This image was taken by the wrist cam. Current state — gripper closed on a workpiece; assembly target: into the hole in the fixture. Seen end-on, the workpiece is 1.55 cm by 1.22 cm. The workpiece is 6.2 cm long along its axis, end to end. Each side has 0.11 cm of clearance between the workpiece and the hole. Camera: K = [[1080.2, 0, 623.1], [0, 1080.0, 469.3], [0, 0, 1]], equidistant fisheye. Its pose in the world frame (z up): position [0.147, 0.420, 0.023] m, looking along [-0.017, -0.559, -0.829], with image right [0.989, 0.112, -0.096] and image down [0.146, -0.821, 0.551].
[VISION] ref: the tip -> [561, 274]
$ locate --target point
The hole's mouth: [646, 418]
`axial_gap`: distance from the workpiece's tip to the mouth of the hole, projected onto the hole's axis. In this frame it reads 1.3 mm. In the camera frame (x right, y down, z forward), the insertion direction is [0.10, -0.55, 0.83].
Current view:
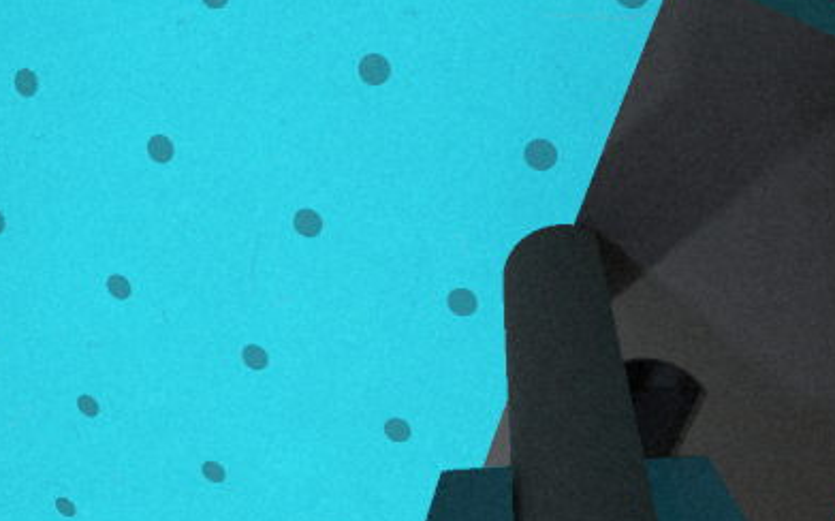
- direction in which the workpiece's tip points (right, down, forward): [-0.11, -0.61, 0.79]
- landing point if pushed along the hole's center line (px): [562, 270]
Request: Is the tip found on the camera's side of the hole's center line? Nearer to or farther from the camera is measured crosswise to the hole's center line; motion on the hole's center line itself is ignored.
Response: yes
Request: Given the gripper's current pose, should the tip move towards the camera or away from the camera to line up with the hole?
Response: away
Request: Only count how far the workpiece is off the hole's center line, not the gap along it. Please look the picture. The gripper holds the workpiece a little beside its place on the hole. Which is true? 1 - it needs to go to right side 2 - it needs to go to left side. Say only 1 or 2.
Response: 1
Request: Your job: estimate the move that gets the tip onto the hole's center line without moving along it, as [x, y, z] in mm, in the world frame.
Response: [13.8, -20.8, 0.0]
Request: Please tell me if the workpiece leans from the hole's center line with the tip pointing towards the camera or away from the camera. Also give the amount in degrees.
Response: towards, 1°
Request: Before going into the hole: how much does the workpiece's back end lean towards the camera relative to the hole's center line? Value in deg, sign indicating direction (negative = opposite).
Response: -1
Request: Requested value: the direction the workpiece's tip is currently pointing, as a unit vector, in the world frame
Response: [-0.21, 0.05, -0.98]
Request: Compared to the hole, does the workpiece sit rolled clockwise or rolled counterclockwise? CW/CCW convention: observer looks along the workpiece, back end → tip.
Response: counterclockwise
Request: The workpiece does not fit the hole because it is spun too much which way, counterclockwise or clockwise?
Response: counterclockwise
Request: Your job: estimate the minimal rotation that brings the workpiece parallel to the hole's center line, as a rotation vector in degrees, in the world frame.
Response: [-3, -12, 0]
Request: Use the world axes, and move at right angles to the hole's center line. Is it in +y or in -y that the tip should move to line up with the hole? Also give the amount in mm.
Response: -y, 21 mm
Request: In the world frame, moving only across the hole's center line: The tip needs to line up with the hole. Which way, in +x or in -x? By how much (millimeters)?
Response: +x, 14 mm
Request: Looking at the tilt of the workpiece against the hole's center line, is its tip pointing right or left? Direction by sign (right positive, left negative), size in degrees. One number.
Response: -13
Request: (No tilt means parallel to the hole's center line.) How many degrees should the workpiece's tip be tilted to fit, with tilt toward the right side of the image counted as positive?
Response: 13°
